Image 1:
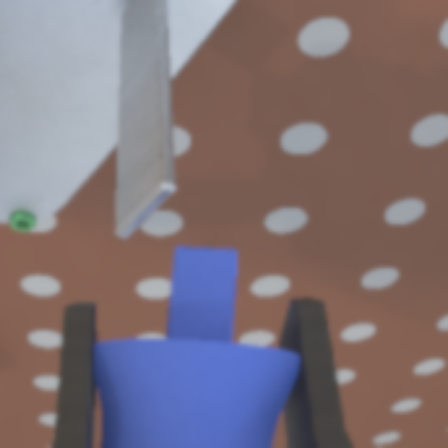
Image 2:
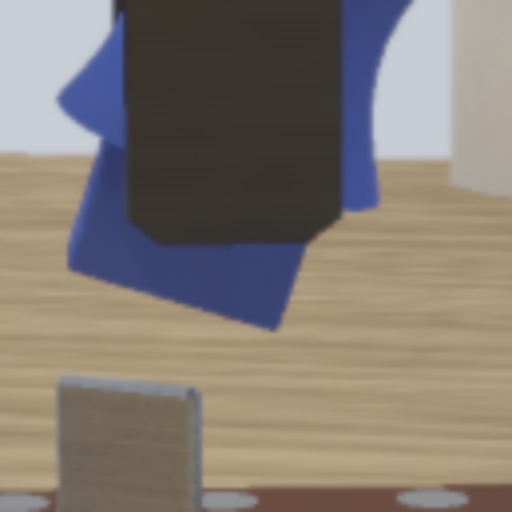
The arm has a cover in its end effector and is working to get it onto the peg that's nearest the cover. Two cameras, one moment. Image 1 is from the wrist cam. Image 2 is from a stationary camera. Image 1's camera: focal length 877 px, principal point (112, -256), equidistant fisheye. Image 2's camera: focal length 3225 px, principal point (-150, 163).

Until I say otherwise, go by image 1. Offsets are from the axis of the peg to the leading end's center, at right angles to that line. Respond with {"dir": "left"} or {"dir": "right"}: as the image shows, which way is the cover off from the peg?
{"dir": "right"}
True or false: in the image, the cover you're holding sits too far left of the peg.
False
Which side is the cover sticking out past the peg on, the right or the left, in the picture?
right
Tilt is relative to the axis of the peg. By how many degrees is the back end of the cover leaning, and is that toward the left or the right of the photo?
7°, toward the left.
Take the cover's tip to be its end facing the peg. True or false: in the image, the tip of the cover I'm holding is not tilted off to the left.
True
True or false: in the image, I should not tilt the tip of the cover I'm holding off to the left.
False
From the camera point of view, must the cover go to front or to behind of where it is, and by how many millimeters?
To front, 3.9 mm
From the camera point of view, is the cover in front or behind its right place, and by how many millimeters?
Behind, 3.9 mm
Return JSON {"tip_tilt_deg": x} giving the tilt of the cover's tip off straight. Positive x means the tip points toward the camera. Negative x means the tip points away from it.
{"tip_tilt_deg": 18}
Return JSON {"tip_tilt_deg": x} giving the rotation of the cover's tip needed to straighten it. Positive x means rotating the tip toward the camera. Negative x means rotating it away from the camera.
{"tip_tilt_deg": -18}
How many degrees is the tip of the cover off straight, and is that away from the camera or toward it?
18°, toward the camera
